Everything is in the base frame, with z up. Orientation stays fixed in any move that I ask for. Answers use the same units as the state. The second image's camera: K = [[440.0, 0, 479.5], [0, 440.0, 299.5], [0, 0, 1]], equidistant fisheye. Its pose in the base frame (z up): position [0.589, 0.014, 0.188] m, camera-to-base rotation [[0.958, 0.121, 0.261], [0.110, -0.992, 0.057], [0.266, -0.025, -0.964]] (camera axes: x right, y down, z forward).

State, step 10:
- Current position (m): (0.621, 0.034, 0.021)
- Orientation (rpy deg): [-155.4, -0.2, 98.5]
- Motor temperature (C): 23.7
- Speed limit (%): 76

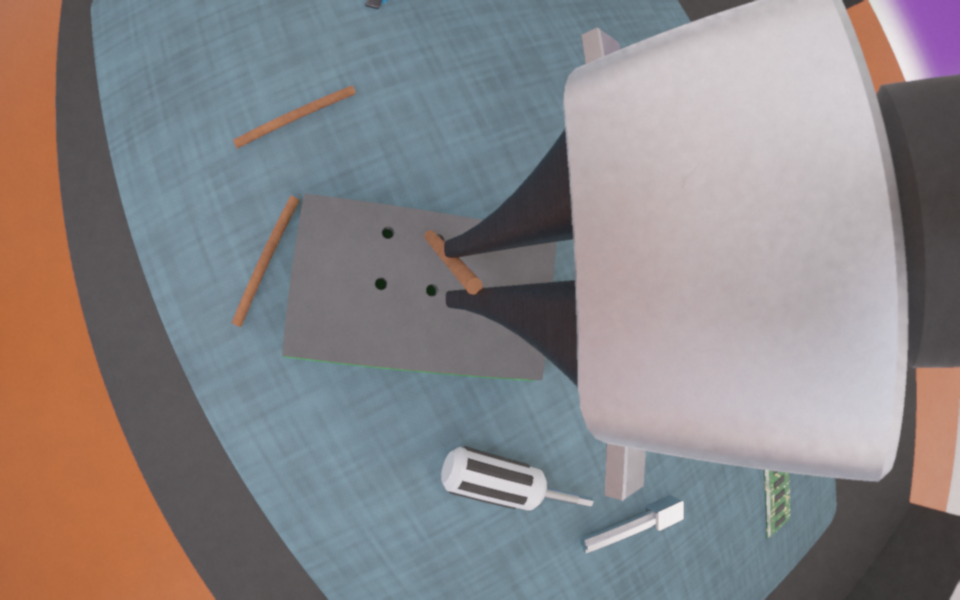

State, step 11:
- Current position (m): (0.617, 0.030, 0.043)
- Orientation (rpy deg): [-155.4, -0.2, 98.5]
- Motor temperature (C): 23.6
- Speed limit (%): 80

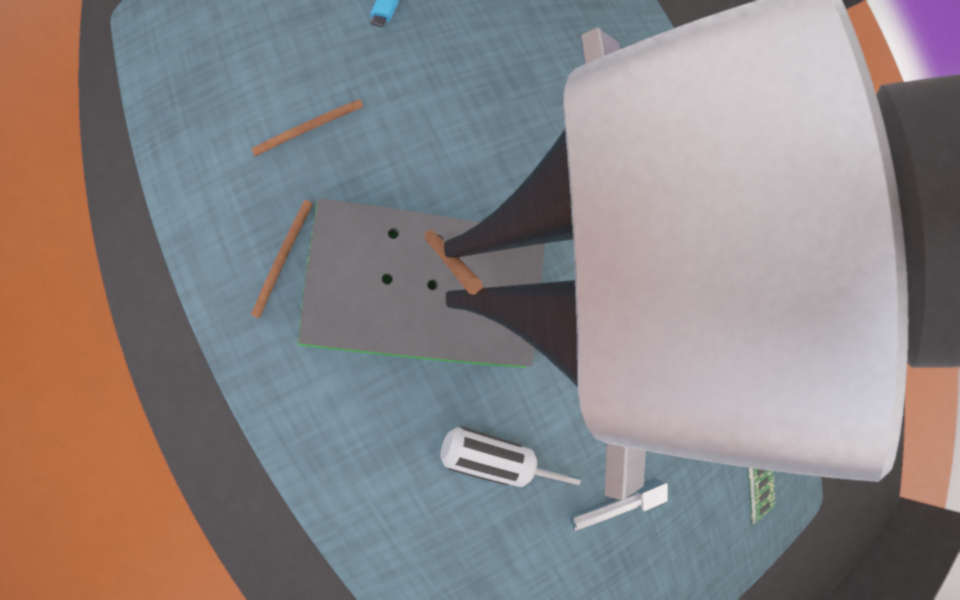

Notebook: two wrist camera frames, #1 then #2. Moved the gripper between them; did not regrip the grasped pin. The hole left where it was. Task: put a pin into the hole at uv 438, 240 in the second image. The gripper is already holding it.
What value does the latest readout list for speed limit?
80%
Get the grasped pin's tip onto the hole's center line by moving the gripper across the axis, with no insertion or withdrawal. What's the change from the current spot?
(0.007, 0.003, 0.000)
